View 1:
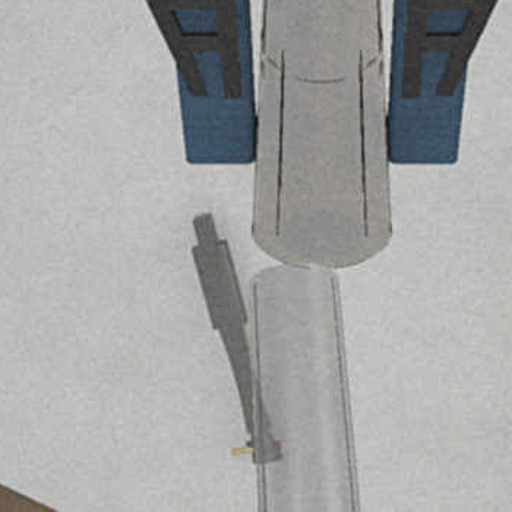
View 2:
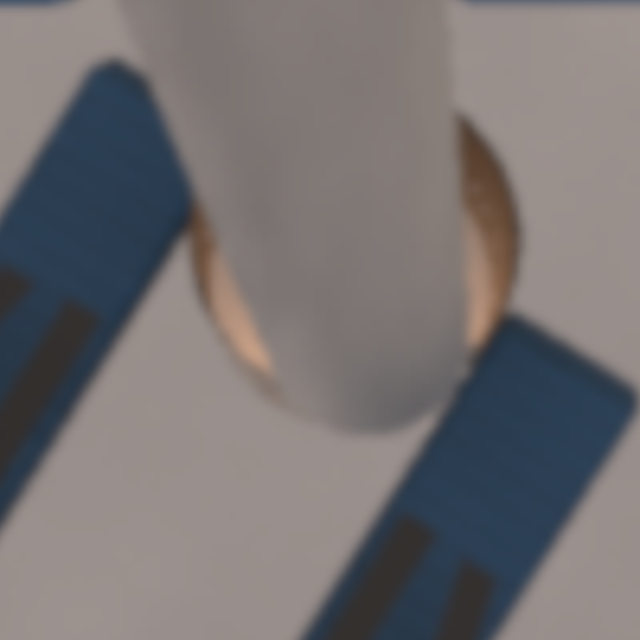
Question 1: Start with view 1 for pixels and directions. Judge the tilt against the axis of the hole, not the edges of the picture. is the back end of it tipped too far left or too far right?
right

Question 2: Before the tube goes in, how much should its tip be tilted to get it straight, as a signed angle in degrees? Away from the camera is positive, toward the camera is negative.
+3°

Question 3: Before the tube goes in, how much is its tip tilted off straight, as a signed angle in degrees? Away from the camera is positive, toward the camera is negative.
-3°

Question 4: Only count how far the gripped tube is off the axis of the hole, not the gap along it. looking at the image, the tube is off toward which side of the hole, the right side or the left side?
the left side

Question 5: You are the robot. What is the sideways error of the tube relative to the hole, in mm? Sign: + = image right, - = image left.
-3 mm

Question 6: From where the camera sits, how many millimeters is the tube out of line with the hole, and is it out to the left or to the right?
3 mm, to the left

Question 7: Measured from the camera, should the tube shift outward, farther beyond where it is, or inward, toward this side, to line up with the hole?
Outward
